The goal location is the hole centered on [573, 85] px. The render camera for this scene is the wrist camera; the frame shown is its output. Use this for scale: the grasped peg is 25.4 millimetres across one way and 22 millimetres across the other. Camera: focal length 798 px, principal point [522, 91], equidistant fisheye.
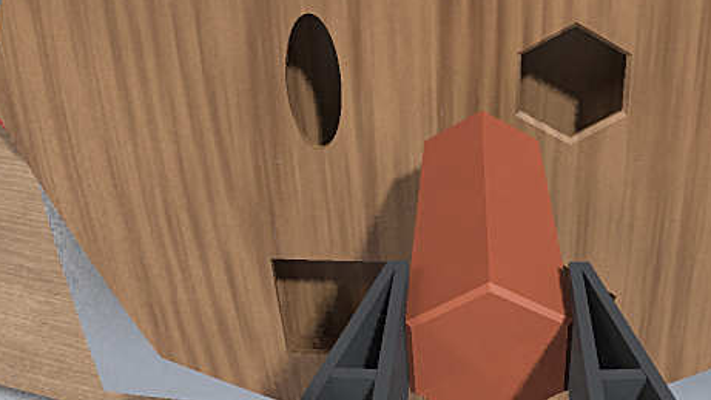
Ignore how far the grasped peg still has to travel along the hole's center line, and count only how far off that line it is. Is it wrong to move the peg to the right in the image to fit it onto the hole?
No
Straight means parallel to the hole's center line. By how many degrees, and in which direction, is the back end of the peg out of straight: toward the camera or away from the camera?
2°, toward the camera
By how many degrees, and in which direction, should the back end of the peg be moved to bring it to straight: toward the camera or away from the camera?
2°, away from the camera
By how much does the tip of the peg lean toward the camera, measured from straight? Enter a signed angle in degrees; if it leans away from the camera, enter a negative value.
-2°
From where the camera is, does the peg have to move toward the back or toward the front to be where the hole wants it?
front
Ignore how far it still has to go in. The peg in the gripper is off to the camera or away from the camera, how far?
Away from the camera, 8.4 mm.
